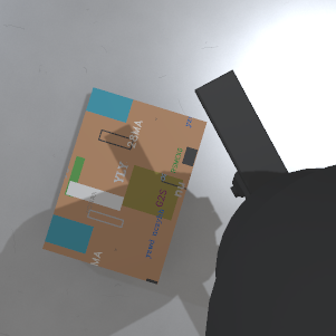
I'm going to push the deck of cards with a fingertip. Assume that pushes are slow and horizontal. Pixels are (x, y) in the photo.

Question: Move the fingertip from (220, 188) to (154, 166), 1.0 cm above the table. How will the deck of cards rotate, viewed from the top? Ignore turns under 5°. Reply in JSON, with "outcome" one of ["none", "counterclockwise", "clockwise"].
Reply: {"outcome": "counterclockwise"}
